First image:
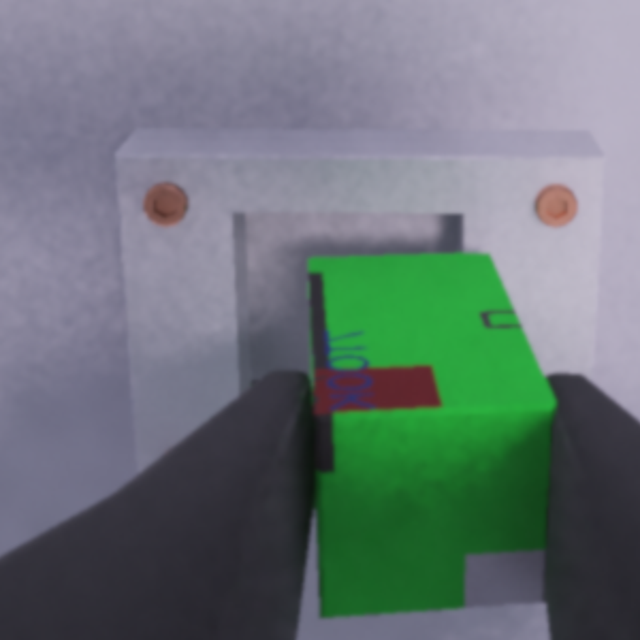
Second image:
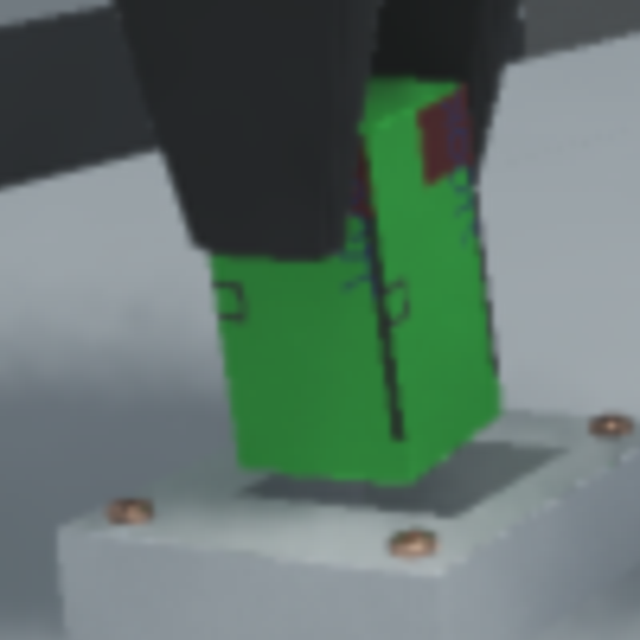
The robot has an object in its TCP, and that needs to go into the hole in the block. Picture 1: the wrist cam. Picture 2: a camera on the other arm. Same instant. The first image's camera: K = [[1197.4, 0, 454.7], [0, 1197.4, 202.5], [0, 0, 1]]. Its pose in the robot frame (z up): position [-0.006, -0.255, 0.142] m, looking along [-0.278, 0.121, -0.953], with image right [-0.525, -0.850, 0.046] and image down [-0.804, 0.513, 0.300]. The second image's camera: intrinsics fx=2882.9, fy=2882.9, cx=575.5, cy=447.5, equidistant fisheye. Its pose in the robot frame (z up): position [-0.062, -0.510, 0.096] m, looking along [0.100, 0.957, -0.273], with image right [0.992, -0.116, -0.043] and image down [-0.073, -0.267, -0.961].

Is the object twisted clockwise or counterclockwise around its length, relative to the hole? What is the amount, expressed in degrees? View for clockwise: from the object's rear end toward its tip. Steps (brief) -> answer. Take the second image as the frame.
Across its tip, its midline runs from (294, 439) to (455, 450)
Matched to the hole, that would run from (294, 439) to (455, 450)
So it's rolled about 0°
Answer: 0 deg
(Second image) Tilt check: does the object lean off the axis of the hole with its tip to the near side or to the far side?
far side
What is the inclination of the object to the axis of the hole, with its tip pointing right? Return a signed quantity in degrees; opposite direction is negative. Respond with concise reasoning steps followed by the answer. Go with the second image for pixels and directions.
Tip at (373, 444)
20 mm back along its center line: (348, 258)
If it were straight, that would be at (361, 253)
The difference has a component of 12.8 px left
At about 9.95 px/mm, that's 12.8 / 9.95 = 1.3 mm
Its rear end leans asin(1.3 / 20) = 4° that way, so its tip points right
Answer: +4
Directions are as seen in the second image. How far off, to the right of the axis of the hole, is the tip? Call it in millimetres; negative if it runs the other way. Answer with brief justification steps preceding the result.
Tip at (373, 444), hole at (404, 471)
Gap along the axis ≈ 4.4 mm
Pushed straight in, it lands at (376, 486)
Its miss has a component of 29.4 px left
Scale that way ≈ 9.64 px/mm
Offset = 29.4 / 9.64 = 3.0 mm
Answer: -3.0
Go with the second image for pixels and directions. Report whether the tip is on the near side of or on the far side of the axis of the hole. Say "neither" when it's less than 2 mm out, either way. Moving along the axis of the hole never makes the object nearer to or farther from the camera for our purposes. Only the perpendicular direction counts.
near side
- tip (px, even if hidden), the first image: (398, 336)
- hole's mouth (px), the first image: (349, 319)
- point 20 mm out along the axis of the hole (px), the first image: (342, 397)
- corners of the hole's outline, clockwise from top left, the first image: (232, 212), (464, 212), (459, 420), (240, 421)
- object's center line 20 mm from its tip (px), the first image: (417, 423)
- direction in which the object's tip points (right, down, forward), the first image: [-0.13, -0.32, 0.94]
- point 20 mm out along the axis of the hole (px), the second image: (393, 284)
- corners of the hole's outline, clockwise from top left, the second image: (232, 494), (359, 429), (572, 448), (455, 518)
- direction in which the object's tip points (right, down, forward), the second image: [0.10, 0.94, 0.34]
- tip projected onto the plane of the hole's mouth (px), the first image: (398, 320)
